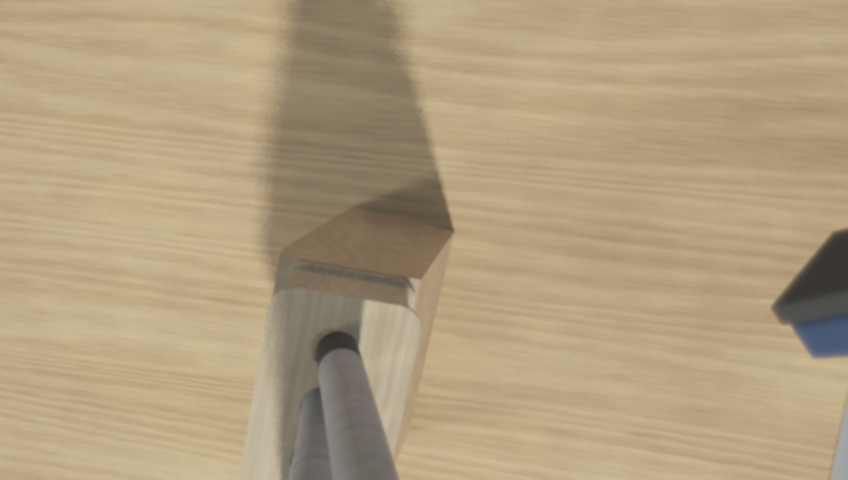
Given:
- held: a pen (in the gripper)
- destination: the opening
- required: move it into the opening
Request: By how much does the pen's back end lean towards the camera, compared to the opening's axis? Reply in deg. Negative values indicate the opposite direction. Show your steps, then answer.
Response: If it were straight, the pen would be seen about 24° from end-on
It's seen about 21° from end-on
Its back end leans 24 - 21 = 3° nearer to the camera, so its leading end points further from the camera
Final answer: 3
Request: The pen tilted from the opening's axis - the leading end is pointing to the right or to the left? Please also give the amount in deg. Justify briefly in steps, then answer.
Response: Leading end at (337, 350)
50 mm back along its center line: (358, 445)
If it were straight, that would be at (329, 461)
The difference has a component of 27.9 px to the right
At about 5.42 px/mm, that's 27.9 / 5.42 = 5.1 mm
Its back end leans asin(5.1 / 50) = 6° that way, so its leading end points to the left
Final answer: 6 degrees left
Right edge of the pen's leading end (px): (354, 350)
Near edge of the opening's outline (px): (335, 327)
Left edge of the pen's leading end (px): (319, 349)
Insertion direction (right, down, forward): [-0.08, -0.27, 0.96]
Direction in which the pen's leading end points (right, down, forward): [-0.19, -0.21, 0.96]
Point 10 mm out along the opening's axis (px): (332, 366)
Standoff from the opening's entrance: 0.7 mm
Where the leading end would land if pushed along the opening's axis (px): (337, 349)
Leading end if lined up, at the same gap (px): (333, 350)
